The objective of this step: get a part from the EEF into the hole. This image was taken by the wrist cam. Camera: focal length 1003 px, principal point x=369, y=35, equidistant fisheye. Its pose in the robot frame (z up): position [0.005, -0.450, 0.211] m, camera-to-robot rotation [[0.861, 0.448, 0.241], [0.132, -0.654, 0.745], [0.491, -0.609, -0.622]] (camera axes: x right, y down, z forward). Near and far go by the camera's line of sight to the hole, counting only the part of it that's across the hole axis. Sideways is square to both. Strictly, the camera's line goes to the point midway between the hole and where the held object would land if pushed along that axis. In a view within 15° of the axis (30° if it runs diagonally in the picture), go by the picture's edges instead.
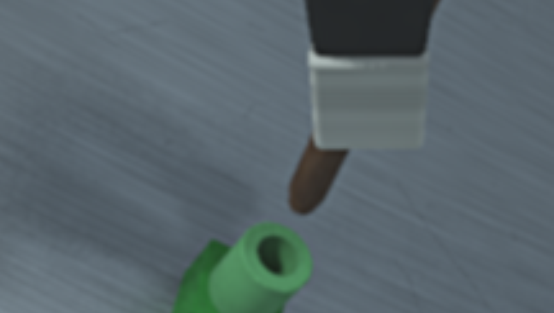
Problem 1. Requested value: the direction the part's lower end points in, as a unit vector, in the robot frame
[0.18, -0.09, -0.98]
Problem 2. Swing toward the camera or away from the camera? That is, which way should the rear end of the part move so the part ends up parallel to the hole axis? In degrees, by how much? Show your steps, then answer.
Lower end at x=300, y=204
10 mm back along its center line: x=315, y=173
If it were straight, that would be at x=323, y=179
The difference has a component of 0.5 px away from the camera
At about 3.67 px/mm, that's 0.5 / 3.67 = 0.1 mm
Its rear end leans asin(0.1 / 10) = 1° that way, so its lower end points toward the camera
So: Toward, 1°
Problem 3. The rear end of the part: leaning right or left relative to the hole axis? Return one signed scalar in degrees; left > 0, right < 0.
12
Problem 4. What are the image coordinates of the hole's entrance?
x=278, y=255
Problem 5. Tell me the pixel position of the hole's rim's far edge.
x=290, y=242
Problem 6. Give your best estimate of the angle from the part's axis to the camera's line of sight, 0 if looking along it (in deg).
44°
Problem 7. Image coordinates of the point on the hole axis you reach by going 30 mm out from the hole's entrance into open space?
x=343, y=186
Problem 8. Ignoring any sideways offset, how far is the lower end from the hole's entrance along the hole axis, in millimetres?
18.7 mm
